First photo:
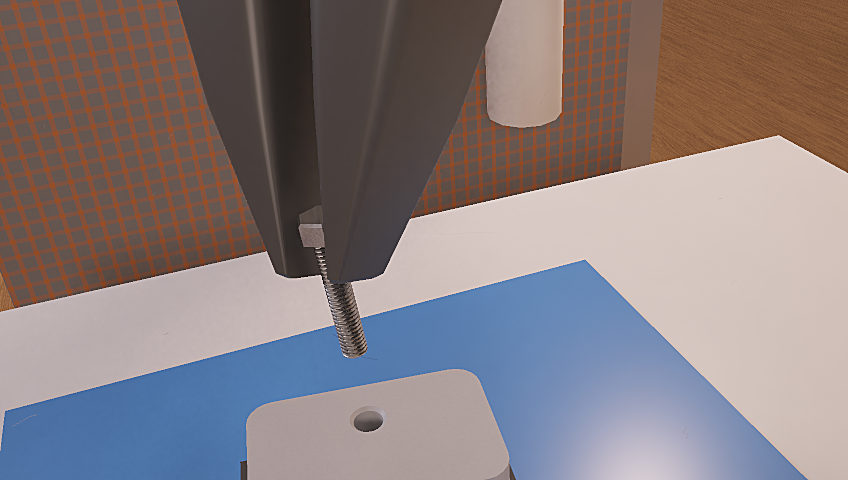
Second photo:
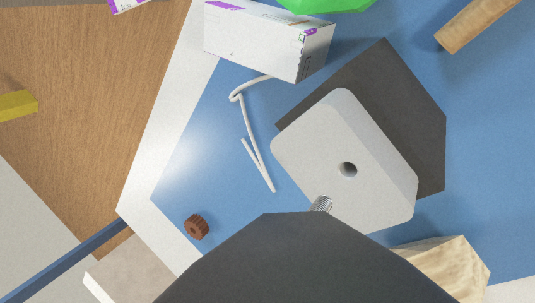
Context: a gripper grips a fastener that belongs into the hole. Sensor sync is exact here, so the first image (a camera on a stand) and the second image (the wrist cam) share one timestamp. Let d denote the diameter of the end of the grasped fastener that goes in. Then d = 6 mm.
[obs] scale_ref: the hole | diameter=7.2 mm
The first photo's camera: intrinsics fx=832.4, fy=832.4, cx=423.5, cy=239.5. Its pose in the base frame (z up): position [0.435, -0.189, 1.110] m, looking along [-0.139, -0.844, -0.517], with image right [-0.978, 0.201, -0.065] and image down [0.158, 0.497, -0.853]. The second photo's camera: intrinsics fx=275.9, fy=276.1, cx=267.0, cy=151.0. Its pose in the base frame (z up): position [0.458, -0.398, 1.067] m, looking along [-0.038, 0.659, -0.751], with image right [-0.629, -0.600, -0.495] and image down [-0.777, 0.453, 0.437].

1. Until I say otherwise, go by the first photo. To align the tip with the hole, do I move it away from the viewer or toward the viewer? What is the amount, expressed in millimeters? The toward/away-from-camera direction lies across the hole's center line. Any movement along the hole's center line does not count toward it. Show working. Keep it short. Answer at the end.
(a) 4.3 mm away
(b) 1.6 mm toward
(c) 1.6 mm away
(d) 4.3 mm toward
The first photo: tip at (355, 351), hole at (368, 418)
The second photo: tip at (324, 202), hole at (347, 170)
Let g be the gap along the axis, d the offset away from the first photo's camera, and s the offset to the right in the first photo
s ≈ -0.8 mm
In the first photo it looks 15.2 mm out along the axis: 0.73 g + 0.68 d = 15.2
In the second photo it looks 13.3 mm out along the axis: 0.56 g - 0.71 d + 0.42 s = 13.3
Solving: g = 22.3 mm, d = -1.6 mm
Answer: c
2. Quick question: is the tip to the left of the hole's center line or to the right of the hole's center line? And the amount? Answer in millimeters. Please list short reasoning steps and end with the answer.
Tip at (355, 351), hole at (368, 418)
Gap along the axis ≈ 22.2 mm
Pushed straight in, it lands at (365, 423)
Its miss has a component of 3.4 px to the left
Scale that way ≈ 4.17 px/mm
Offset = 3.4 / 4.17 = 0.8 mm
Answer: 0.8 mm left
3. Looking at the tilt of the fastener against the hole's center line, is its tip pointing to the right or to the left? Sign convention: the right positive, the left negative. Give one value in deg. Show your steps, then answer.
Tip at (355, 351)
30 mm back along its center line: (324, 235)
If it were straight, that would be at (339, 237)
The difference has a component of 14.9 px to the left
At about 4.83 px/mm, that's 14.9 / 4.83 = 3.1 mm
Its back end leans asin(3.1 / 30) = 6° that way, so its tip points to the right
Answer: 6
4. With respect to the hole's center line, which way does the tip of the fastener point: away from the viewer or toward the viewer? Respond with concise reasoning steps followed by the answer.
Tip at (355, 351)
30 mm back along its center line: (324, 235)
If it were straight, that would be at (339, 237)
The difference has a component of 4.9 px away from the viewer
At about 2.42 px/mm, that's 4.9 / 2.42 = 2.0 mm
Its back end leans asin(2.0 / 30) = 4° that way, so its tip points toward the viewer
Answer: toward
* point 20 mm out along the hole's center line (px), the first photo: (359, 353)
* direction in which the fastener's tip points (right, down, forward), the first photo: [0.18, 0.87, 0.47]
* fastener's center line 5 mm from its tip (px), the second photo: (319, 209)
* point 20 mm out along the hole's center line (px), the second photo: (332, 198)
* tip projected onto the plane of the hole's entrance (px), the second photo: (343, 170)
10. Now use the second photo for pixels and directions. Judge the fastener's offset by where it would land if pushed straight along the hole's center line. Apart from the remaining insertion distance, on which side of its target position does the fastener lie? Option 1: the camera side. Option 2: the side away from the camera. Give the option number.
2
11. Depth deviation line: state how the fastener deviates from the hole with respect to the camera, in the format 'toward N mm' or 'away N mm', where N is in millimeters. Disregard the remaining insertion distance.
away 1.0 mm
